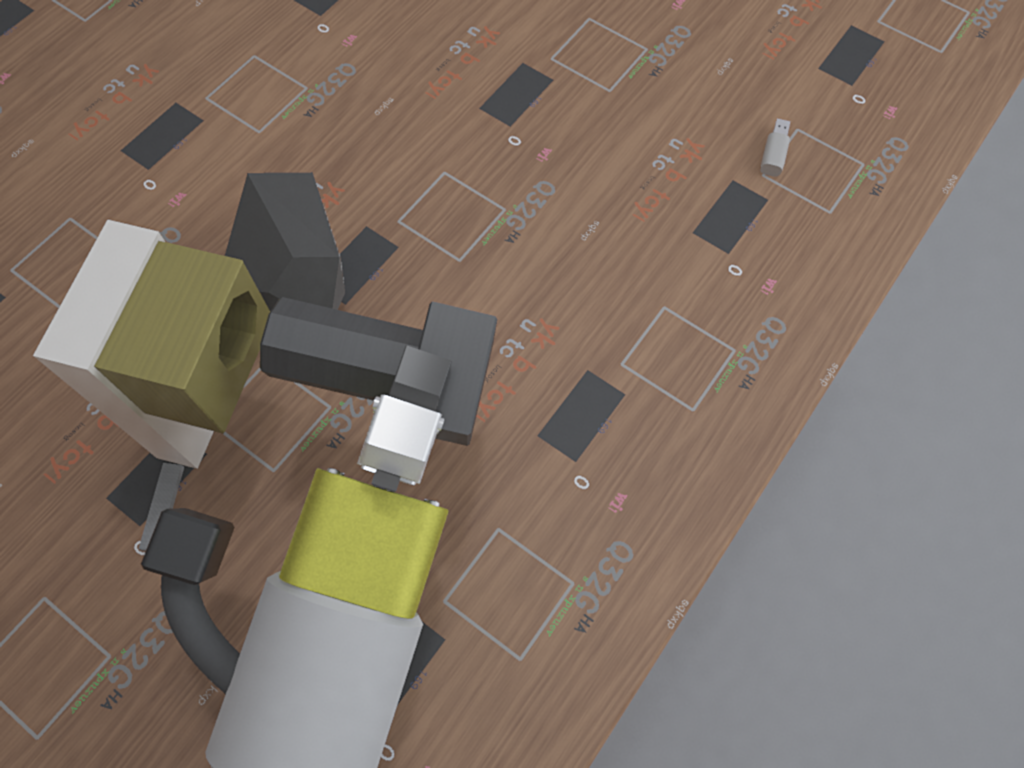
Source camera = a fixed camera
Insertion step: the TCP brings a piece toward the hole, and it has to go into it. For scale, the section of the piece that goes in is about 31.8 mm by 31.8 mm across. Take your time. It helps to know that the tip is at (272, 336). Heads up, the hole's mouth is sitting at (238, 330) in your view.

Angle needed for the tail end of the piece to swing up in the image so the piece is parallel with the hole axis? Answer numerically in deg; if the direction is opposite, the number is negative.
-0.7
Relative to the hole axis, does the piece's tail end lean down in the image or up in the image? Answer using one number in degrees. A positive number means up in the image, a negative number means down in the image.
+0.7
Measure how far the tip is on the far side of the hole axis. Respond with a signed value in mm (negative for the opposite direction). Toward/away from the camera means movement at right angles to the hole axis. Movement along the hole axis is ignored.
-3
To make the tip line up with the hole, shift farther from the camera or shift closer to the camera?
farther
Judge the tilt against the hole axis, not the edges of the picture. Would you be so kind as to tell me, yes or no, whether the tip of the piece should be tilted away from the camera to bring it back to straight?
Yes
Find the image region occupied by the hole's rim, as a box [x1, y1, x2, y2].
[218, 291, 256, 369]
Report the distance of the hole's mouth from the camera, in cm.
36.9 cm
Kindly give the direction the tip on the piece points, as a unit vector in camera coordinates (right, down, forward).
[-0.97, -0.23, -0.02]
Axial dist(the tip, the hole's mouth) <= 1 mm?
no
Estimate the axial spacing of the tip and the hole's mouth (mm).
16
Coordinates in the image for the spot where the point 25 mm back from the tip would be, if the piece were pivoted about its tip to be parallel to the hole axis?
(329, 350)
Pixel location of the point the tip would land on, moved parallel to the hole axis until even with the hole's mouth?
(236, 327)
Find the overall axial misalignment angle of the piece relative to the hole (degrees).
6.6
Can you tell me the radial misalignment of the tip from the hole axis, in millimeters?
3
